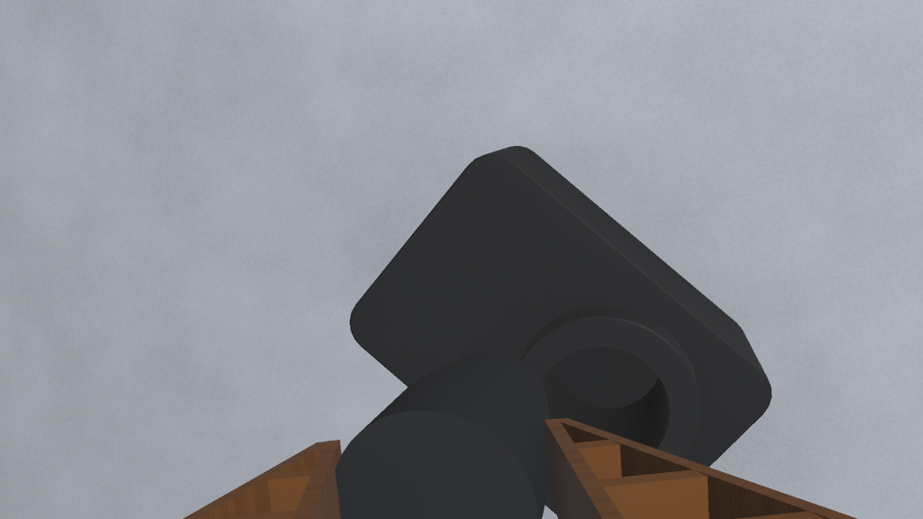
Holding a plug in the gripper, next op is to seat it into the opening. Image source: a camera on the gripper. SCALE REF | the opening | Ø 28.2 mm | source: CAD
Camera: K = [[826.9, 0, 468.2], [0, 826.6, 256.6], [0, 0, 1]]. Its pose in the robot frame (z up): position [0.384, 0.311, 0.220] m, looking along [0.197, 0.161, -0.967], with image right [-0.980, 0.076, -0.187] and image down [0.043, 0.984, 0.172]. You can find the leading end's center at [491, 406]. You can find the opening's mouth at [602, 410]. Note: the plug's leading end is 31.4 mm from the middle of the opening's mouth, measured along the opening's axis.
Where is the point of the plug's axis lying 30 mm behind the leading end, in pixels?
[449, 481]
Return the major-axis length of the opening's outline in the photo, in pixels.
133 px
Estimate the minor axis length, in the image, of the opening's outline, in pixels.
123 px
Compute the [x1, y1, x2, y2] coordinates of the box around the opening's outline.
[537, 347, 669, 471]
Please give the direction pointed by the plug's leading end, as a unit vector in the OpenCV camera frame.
[0.23, -0.19, 0.95]
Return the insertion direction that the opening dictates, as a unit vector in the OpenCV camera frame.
[0.19, -0.17, 0.97]
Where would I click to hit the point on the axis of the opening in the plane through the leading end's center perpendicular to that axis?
[597, 471]
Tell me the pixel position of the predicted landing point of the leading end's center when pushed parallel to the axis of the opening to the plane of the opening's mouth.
[514, 356]
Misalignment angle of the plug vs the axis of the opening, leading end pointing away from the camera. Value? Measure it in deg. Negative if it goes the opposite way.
-2
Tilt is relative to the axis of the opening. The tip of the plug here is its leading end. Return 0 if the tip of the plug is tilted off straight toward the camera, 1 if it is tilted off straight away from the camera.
0
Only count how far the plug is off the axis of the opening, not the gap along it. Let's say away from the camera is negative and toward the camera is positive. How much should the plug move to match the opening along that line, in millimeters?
-6 mm
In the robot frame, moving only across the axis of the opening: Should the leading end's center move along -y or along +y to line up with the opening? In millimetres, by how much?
+y, 12 mm
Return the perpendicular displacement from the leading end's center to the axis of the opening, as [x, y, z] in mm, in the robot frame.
[-18.3, 12.3, 0.0]
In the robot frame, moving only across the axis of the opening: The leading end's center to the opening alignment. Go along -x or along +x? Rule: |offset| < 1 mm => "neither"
-x
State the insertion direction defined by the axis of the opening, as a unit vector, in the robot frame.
[0.00, 0.00, -1.00]
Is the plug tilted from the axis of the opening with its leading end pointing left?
no
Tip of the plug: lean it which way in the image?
Left
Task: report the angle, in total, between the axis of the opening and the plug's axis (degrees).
3 degrees
